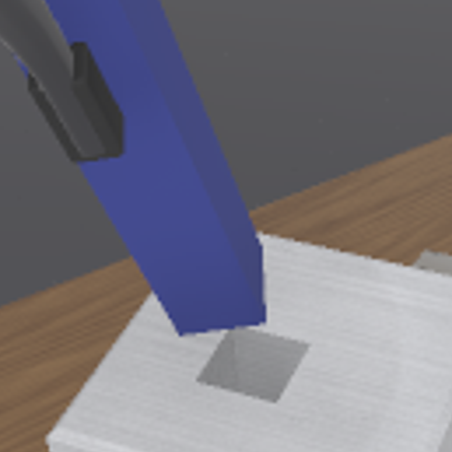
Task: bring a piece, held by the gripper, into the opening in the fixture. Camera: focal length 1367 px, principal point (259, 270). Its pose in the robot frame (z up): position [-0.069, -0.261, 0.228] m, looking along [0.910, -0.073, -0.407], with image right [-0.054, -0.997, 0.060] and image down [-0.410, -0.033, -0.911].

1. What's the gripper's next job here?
Tilt the piece's rear end 9.8° to the right and 19.3° away from the viewer, pivoting on its tip. Turn it 23.7° clockwise, as seen from its rear end. Shift the piece 4.2 mm to the right and 4.2 mm toward the viewer. Then push it straight in.

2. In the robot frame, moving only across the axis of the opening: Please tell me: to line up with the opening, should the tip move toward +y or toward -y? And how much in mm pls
4.3 mm -y

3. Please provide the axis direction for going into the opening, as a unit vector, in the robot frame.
[0.28, -0.14, -0.95]

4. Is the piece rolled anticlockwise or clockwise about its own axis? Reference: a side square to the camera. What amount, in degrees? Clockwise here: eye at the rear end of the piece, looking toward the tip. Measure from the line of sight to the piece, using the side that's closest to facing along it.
21.1° clockwise

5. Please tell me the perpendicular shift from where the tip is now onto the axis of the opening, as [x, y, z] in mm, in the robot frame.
[-4.0, -4.3, -0.5]

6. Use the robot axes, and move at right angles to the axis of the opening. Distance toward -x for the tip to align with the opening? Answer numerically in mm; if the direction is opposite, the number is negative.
4.0

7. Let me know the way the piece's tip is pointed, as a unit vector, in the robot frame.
[0.57, -0.28, -0.77]

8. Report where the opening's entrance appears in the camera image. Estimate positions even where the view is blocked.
(253, 362)

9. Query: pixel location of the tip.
(221, 290)

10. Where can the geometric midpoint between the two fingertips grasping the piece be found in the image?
(99, 74)

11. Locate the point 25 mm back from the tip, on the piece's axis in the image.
(183, 214)

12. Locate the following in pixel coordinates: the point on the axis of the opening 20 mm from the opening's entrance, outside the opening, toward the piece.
(244, 274)

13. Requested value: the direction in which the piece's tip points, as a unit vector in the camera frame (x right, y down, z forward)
[0.21, 0.47, 0.86]

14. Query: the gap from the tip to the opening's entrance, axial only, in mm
13.4

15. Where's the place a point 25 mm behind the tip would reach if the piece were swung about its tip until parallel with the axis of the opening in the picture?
(207, 171)

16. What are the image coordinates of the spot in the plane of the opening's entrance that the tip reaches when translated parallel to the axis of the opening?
(227, 348)
